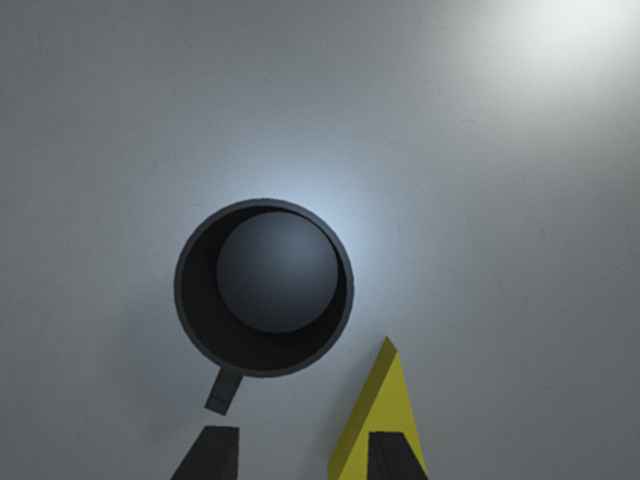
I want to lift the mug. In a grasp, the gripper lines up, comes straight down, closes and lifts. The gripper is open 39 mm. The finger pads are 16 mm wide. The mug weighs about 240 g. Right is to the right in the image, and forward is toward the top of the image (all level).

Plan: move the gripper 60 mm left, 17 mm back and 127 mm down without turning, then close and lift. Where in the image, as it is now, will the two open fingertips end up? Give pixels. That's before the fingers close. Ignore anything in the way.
(171, 375) and (238, 377)

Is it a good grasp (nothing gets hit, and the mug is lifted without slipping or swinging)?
No.
